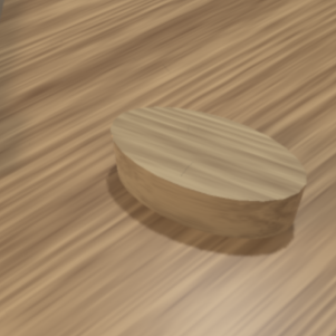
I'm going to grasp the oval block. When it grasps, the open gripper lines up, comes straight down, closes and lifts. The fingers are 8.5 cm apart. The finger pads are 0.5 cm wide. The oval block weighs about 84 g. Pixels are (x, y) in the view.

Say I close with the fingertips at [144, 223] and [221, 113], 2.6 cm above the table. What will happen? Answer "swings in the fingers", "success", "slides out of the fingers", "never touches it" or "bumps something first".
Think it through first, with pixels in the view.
Way in: clear.
The fingers overlap it by 0.7 cm from their tips.
Width at the pads: 5.1 cm
Once gripped, the pads press on it about 5° from head-on.
Weight: about 84 g
Center of mass: [203, 170], 0.7 cm horizontally from the middle of where it's gripped
The pads can hold that.
Answer: success
